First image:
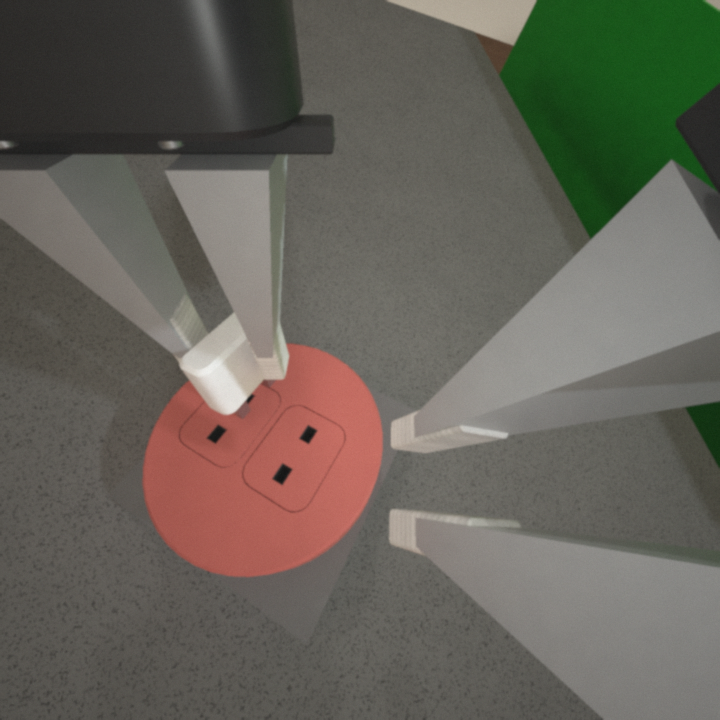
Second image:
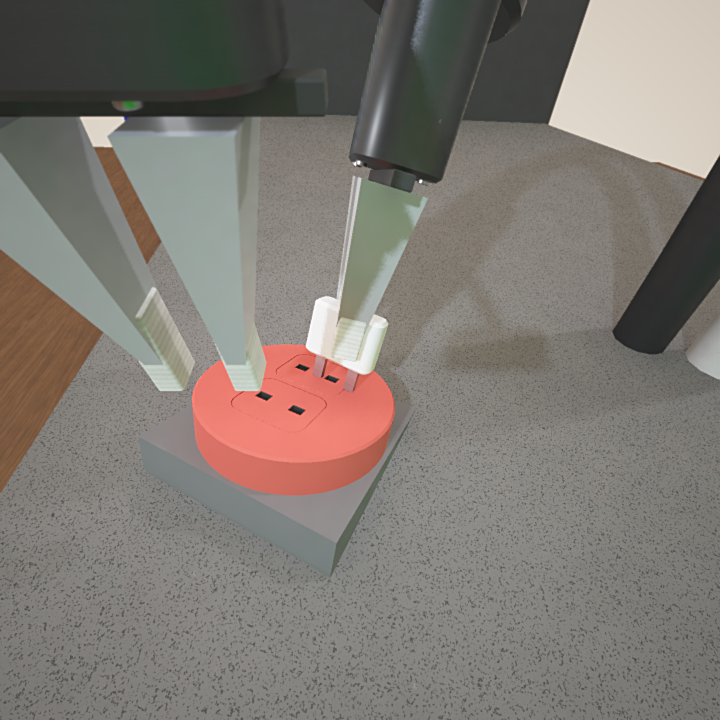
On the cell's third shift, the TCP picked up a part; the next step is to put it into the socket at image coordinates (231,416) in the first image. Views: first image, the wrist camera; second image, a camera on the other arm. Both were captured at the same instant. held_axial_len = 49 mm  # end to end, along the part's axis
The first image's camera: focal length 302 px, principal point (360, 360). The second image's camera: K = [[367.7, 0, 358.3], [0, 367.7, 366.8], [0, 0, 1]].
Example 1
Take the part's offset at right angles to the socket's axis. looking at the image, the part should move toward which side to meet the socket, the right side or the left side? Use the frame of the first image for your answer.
the left side
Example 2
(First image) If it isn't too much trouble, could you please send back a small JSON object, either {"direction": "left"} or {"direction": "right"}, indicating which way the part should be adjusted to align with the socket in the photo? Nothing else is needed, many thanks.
{"direction": "left"}
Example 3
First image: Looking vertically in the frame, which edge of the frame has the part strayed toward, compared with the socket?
The top edge
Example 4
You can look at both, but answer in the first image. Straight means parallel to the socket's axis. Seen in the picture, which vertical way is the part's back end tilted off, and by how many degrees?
Up, 6°
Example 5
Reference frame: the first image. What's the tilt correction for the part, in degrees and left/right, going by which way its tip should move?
2° left
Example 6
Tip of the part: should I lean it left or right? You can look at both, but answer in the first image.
Left.
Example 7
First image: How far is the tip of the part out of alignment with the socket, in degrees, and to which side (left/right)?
2 degrees, right
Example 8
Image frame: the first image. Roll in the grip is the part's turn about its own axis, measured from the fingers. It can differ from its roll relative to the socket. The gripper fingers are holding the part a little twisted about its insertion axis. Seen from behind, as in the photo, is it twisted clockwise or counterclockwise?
Clockwise
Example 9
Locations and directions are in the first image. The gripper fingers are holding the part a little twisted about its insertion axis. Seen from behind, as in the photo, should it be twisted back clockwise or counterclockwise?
Counterclockwise
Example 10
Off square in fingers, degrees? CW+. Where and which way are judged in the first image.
+27°
